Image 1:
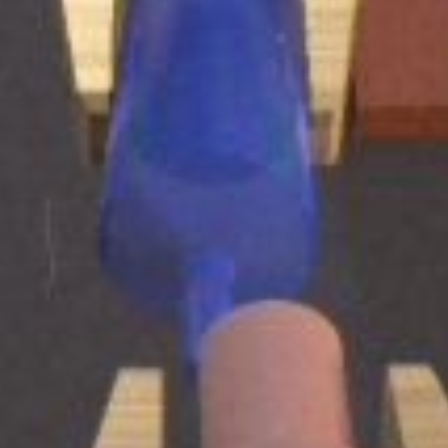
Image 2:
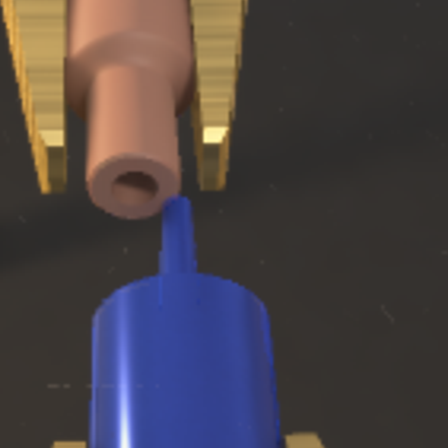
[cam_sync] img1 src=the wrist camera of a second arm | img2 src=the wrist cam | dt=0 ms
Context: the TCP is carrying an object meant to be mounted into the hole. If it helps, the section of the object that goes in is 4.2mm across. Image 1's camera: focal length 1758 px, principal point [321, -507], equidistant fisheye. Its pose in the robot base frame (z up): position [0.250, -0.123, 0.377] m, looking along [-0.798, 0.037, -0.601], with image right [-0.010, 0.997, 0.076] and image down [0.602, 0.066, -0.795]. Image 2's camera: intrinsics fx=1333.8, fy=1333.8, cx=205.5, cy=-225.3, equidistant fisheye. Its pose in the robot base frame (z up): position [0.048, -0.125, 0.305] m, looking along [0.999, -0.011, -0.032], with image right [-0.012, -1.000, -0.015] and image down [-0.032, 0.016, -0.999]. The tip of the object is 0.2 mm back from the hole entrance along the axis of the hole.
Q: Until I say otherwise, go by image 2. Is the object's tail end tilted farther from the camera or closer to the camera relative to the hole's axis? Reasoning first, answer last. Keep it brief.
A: If it were straight, the object would be seen about 45° from end-on
It's seen about 47° from end-on
Its tail end leans 47 - 45 = 2° farther from the camera, so its tip points closer to the camera
Answer: farther

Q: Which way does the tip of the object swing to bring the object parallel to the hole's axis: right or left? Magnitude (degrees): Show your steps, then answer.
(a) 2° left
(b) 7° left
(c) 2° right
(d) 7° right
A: Tip at [176, 205]
30 mm back along its center line: [184, 421]
If it were straight, that would be at [193, 413]
The difference has a component of 9.4 px left
At about 10.23 px/mm, that's 9.4 / 10.23 = 0.9 mm
Its tail end leans asin(0.9 / 30) = 2° that way, so its tip points right
Answer: a

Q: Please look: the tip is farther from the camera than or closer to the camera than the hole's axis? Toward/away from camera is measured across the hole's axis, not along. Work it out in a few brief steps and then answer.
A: Image 2: tip at [176, 205], hole at [134, 188]
Image 1: tip at [205, 375], hole at [269, 350]
Let g be the gap along the axis, d the offset away from image 2's camera, and s the offset to the right in image 2
s ≈ 4.6 mm
In image 2 it looks 2.2 mm out along the axis: 0.69 g + 0.72 d - 0.02 s = 2.2
In image 1 it looks -1.5 mm out along the axis: 0.65 g - 0.75 d + 0.1 s = -1.5
Solving: g = 0.3 mm, d = 2.9 mm
Answer: farther
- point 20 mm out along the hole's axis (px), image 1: [257, 198]
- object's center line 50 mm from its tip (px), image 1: [209, 63]
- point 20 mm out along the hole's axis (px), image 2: [140, 321]
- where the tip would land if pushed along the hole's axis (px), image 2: [176, 203]
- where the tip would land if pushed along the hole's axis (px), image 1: [205, 377]
